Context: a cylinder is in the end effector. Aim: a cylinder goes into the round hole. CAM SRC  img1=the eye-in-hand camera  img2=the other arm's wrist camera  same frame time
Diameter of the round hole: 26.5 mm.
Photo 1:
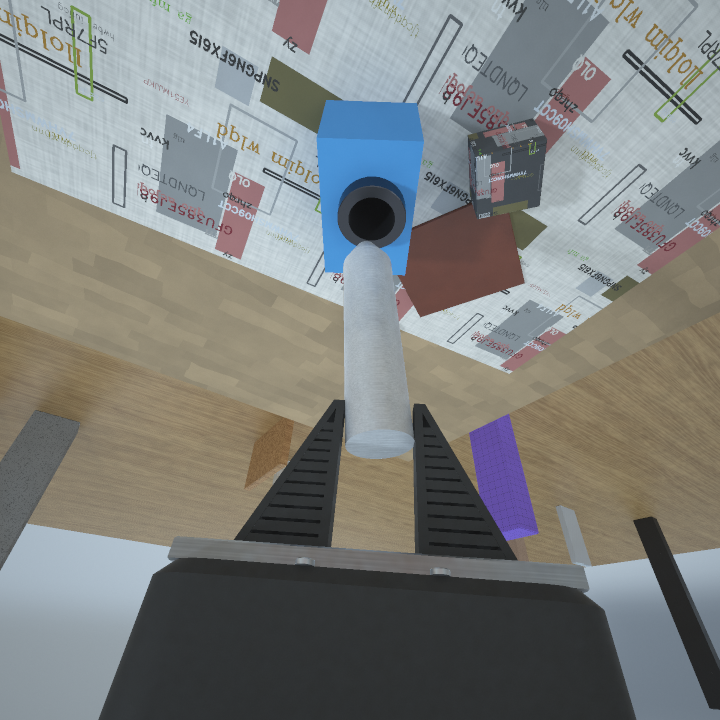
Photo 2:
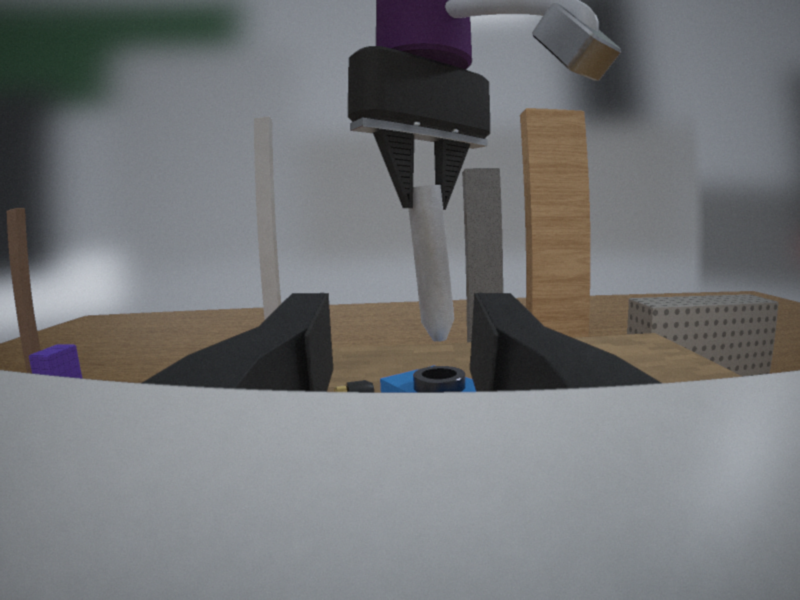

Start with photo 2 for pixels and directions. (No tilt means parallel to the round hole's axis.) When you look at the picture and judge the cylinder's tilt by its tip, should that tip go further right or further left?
The tip should go further left.

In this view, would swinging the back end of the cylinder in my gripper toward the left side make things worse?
Yes

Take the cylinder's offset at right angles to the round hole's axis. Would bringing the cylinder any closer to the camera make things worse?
No

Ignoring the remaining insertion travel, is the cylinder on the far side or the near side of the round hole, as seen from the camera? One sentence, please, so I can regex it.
It is on the far side.

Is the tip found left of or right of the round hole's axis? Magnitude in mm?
right, 0.9 mm

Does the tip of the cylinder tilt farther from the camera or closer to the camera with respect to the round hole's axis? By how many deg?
farther, 1 deg
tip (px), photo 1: (366, 249)
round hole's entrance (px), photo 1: (371, 220)
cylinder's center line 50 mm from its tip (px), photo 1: (370, 318)
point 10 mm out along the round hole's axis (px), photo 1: (371, 229)
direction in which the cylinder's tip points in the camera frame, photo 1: [-0.03, -0.80, 0.60]
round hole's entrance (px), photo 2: (439, 373)
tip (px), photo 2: (439, 339)
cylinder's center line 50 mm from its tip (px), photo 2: (432, 272)
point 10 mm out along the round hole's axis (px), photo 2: (438, 360)
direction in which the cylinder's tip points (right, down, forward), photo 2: [0.12, 0.97, 0.19]
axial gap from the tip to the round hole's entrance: 25.3 mm
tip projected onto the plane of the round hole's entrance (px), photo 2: (440, 372)
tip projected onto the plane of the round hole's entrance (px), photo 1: (366, 223)

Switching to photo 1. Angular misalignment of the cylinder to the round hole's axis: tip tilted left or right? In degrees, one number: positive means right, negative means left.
-4
